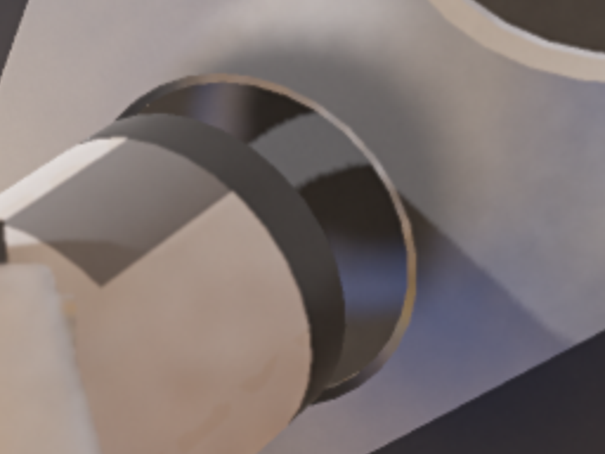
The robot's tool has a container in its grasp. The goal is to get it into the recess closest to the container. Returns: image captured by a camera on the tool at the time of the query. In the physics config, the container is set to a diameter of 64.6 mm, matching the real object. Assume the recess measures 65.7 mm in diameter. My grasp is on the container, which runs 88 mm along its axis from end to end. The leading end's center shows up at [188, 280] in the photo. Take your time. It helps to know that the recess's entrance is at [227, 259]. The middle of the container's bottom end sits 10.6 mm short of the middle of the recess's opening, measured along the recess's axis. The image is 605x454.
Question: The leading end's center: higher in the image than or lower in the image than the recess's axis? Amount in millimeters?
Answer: Higher, 1.8 mm
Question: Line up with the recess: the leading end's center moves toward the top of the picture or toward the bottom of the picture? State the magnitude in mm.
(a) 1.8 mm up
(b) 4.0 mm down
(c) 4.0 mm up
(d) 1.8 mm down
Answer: d
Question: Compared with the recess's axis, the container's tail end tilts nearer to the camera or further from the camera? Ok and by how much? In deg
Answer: Further, 2 degrees
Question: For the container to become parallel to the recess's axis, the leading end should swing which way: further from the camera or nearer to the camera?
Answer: Further
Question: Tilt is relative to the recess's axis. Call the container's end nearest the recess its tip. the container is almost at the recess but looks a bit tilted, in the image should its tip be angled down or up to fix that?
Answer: its tip should be angled up.
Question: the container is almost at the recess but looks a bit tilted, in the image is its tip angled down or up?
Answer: its tip is angled down.
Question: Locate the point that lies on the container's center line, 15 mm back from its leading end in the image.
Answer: [136, 320]
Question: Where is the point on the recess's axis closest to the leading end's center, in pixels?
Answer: [195, 286]
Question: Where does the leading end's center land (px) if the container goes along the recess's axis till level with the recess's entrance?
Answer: [221, 252]
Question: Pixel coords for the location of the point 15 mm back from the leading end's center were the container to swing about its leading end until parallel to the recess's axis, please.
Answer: [139, 321]
